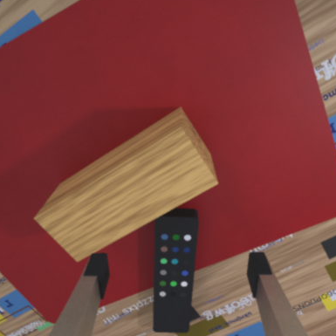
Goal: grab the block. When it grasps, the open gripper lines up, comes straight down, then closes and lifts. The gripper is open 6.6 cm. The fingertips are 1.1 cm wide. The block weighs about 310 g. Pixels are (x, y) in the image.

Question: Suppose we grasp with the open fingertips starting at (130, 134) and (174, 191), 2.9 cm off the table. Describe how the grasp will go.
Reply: It's held firmly, and lifts cleanly.
